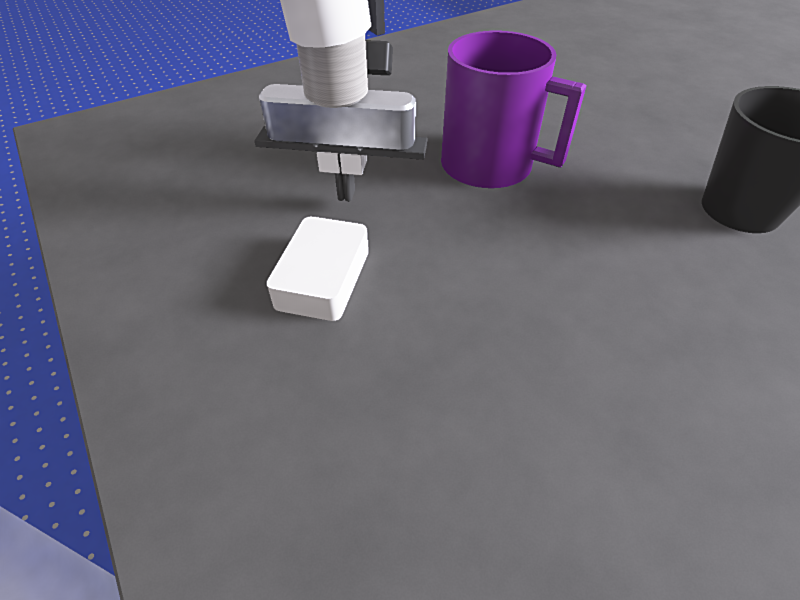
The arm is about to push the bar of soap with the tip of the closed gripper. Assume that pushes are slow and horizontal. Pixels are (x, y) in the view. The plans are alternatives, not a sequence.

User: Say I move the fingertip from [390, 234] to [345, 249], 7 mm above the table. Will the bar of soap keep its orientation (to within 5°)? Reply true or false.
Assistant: false

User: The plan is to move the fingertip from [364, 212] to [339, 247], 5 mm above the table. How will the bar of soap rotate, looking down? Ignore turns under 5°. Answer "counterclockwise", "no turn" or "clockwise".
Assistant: no turn

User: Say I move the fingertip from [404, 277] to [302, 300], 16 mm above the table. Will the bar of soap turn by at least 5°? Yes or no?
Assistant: Yes
